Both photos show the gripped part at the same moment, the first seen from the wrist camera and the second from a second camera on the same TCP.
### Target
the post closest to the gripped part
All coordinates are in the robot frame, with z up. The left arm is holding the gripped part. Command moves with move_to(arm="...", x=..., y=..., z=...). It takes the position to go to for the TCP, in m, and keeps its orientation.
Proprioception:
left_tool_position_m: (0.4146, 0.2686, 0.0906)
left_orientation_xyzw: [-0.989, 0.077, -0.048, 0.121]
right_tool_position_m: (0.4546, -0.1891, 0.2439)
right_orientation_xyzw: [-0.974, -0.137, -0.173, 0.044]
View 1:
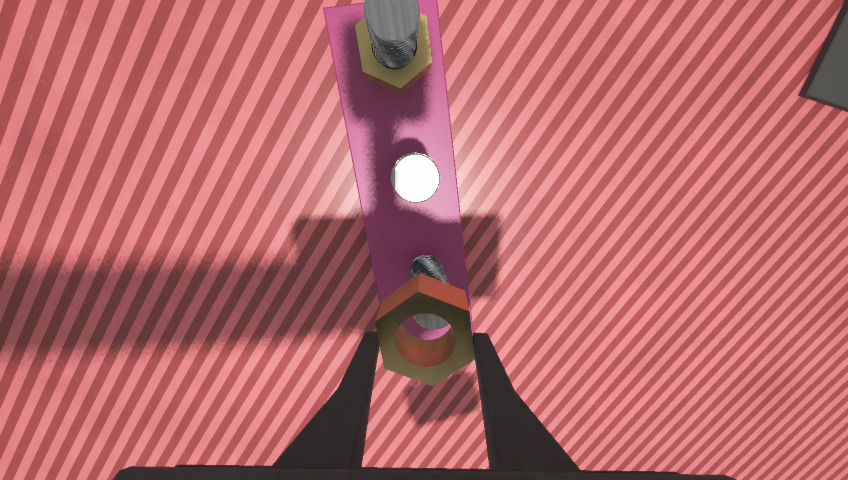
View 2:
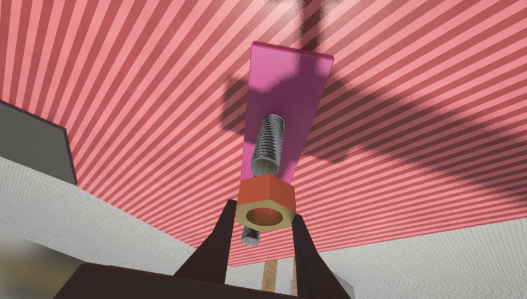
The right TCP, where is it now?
(0.4546, -0.1891, 0.2439)
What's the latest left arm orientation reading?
[-0.989, 0.077, -0.048, 0.121]
